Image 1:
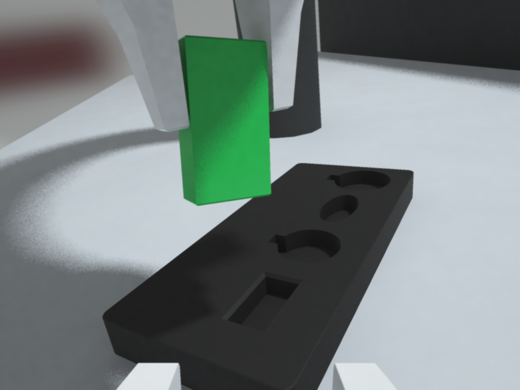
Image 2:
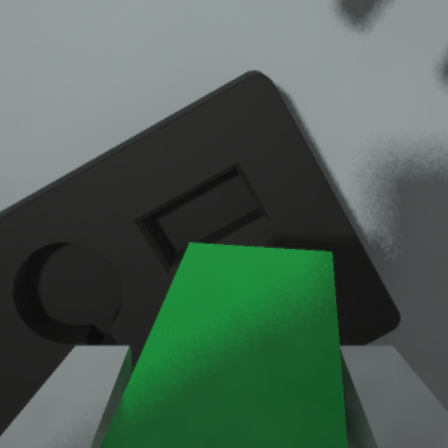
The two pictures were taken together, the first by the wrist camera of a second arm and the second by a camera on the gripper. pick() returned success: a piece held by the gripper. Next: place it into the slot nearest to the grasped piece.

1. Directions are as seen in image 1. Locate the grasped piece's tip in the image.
[227, 197]
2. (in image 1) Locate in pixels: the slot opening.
[264, 298]
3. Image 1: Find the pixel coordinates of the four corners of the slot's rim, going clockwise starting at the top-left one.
[265, 273], [298, 281], [263, 329], [226, 317]
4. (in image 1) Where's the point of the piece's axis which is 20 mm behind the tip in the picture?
[224, 124]
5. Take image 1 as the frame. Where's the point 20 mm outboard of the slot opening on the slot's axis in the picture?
[257, 249]
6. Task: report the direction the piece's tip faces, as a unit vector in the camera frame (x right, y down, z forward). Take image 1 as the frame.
[0.03, 0.98, 0.21]
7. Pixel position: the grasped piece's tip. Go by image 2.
[259, 272]
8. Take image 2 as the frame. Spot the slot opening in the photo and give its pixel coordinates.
[202, 219]
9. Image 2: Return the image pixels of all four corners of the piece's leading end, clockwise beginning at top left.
[193, 244], [328, 252], [325, 301], [195, 291]
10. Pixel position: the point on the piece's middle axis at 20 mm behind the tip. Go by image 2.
[244, 363]
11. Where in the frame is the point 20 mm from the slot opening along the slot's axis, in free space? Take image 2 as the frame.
[199, 252]
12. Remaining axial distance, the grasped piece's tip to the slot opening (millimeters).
44 mm
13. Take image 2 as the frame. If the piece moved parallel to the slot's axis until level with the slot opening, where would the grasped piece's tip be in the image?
[245, 193]
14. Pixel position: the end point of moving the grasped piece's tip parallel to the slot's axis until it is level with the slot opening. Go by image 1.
[247, 321]
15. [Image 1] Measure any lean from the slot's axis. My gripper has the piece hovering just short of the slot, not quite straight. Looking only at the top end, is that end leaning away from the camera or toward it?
Away from the camera.
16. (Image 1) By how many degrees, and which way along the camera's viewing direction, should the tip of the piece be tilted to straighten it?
11° away from the camera
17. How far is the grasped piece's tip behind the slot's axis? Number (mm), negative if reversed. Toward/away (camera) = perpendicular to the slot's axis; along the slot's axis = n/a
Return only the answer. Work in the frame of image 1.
-10
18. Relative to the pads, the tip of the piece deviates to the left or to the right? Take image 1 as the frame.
Left
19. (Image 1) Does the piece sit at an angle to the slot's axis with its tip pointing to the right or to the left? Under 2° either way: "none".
Left
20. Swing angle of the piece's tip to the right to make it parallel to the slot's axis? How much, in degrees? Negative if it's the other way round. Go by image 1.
+6
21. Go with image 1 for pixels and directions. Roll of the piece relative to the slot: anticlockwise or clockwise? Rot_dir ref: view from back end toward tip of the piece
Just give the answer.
Clockwise
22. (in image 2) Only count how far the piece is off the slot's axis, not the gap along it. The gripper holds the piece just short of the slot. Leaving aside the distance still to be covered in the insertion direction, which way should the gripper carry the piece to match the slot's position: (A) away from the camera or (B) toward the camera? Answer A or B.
A
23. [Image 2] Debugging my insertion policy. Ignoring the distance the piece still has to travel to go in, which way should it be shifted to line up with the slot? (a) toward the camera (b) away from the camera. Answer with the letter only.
b
